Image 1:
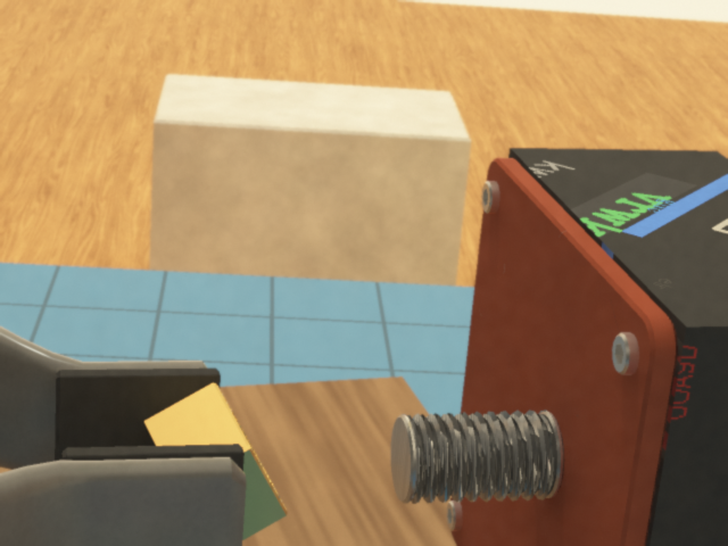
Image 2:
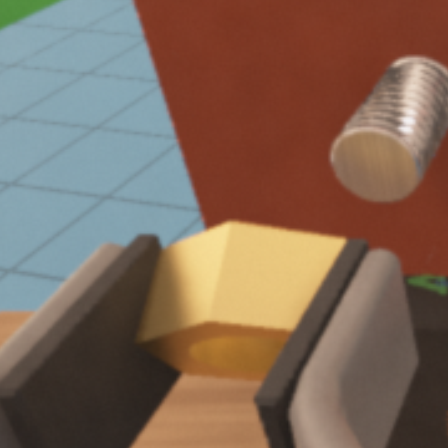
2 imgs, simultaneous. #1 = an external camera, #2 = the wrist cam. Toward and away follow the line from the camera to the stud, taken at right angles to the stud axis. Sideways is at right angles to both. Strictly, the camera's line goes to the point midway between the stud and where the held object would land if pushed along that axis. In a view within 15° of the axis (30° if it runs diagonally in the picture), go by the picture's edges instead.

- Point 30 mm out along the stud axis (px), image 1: [169, 466]
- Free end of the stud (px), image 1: [400, 459]
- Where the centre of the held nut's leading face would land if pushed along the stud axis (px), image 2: [339, 167]
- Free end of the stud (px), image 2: [374, 167]
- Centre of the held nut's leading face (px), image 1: [252, 447]
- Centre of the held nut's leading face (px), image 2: [274, 262]
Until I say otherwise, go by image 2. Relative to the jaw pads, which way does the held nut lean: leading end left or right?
Left
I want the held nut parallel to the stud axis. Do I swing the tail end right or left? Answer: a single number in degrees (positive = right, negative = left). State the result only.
-21.1
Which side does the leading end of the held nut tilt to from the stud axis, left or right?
Left
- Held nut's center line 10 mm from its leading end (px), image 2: [256, 353]
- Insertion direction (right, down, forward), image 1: [0.98, 0.00, 0.22]
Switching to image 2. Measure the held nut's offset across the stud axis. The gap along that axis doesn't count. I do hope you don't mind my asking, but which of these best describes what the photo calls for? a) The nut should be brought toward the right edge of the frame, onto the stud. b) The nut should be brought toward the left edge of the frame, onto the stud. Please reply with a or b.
a
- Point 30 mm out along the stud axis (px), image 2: [269, 336]
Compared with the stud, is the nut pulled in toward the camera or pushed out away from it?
Pushed out
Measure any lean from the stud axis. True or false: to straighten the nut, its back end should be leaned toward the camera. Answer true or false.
true
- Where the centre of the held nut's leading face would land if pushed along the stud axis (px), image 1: [392, 443]
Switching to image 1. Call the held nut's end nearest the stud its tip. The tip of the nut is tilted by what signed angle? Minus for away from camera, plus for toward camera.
+9.1°
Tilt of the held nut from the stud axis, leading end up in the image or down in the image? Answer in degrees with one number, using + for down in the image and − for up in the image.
-27.8
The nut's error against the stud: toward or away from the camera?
Away
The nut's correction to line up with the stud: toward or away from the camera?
Toward
